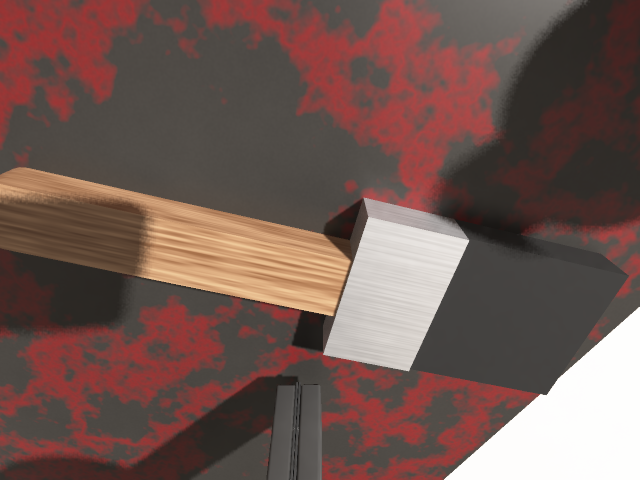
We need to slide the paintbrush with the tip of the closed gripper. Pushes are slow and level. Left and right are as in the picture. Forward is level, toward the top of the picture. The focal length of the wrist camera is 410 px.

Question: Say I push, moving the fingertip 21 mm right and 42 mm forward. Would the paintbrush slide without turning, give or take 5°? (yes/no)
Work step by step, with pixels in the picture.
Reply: The push goes from (299, 397) to (372, 289).
In the picture, it goes mostly up.
The center of mass is at (355, 281).
The push's line passes right of the center of mass.
Pushing up, right of the center of mass, turns it counterclockwise.
Answer: no

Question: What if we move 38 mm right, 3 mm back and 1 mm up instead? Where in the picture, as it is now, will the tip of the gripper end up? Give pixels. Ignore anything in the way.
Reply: (416, 407)
